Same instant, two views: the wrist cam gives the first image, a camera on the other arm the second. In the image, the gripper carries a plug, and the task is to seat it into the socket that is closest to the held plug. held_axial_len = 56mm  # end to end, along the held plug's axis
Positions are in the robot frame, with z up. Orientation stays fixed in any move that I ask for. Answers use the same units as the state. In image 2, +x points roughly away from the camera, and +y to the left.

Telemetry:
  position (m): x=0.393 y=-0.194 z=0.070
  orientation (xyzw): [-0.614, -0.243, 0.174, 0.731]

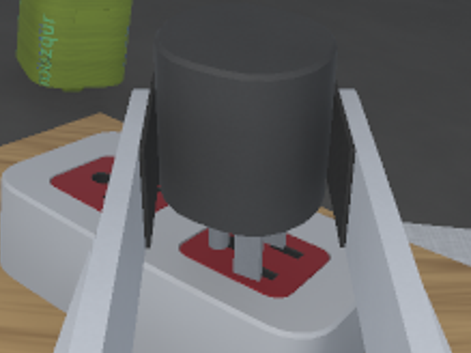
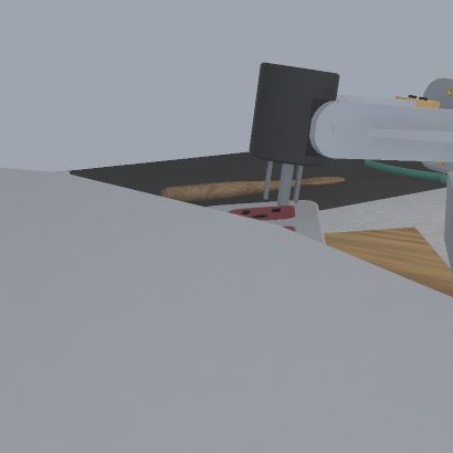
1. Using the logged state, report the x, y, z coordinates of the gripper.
x=0.393 y=-0.194 z=0.070

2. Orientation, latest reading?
[-0.614, -0.243, 0.174, 0.731]
